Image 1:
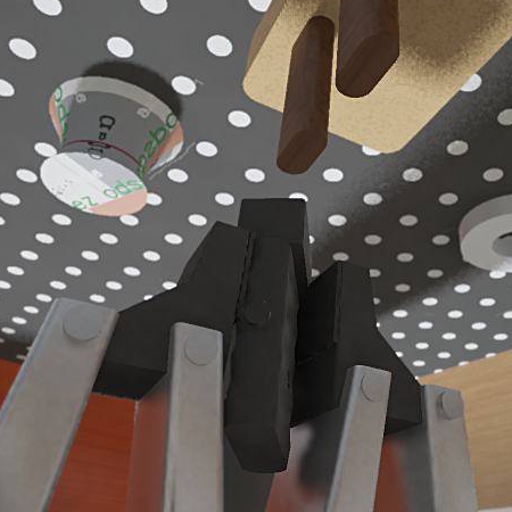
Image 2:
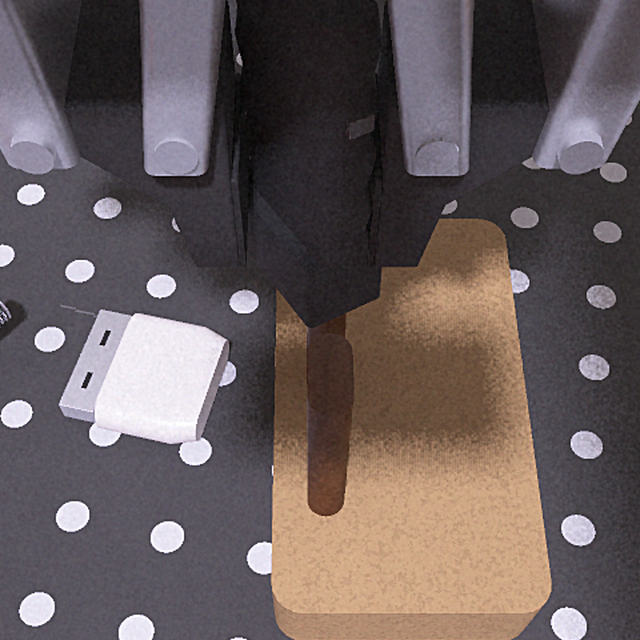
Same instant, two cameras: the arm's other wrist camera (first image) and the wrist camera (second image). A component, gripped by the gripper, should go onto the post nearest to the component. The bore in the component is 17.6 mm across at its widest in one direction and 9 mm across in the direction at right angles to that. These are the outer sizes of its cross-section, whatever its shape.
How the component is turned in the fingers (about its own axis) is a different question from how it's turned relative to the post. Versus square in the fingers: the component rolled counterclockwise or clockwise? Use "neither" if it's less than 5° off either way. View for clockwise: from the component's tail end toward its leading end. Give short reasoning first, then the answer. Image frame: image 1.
Across its leading end, its midline runs from [248, 232] to [309, 232]
Square in the fingers, that would run from [250, 222] to [306, 241]
So it's rolled about 31° counterclockwise
So: Counterclockwise
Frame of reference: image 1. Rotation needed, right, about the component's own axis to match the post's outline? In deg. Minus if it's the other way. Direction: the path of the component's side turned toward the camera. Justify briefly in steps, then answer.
Across its leading end, its midline runs from [248, 232] to [309, 232]
Matched to the post, that would run from [250, 222] to [306, 241]
So it's rolled about 31° left
So: +31
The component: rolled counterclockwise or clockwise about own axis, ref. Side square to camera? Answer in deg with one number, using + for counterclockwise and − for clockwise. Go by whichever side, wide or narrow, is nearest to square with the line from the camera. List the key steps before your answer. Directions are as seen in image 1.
Across its leading end, its midline runs from [248, 232] to [309, 232]
Square to the camera, that would run from [248, 229] to [309, 235]
So it's rolled about 10° counterclockwise
So: +10
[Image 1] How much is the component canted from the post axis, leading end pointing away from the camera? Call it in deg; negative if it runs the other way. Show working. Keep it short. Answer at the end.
Leading end at [279, 232]
30 mm back along its center line: [264, 380]
If it were straight, that would be at [260, 387]
The difference has a component of 6.0 px toward the camera
At about 2.04 px/mm, that's 6.0 / 2.04 = 2.9 mm
Its tail end leans asin(2.9 / 30) = 6° that way, so its leading end points away from the camera
So: +6
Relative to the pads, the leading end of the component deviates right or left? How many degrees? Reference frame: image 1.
Right, 1°
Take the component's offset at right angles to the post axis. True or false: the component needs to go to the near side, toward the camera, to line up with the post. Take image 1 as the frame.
False
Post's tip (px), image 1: [301, 153]
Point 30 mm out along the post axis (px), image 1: [288, 270]
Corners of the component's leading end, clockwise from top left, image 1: [240, 197], [305, 196], [312, 262], [256, 263]
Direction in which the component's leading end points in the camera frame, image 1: [0.00, -0.75, 0.66]
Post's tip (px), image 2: [330, 373]
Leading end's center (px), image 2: [308, 268]
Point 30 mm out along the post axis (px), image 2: [335, 249]
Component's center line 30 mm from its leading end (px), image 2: [304, 70]
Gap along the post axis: 23.7 mm
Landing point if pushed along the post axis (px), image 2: [308, 363]
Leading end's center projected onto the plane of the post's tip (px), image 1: [290, 142]
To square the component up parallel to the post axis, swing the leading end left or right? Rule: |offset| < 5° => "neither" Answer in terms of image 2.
neither
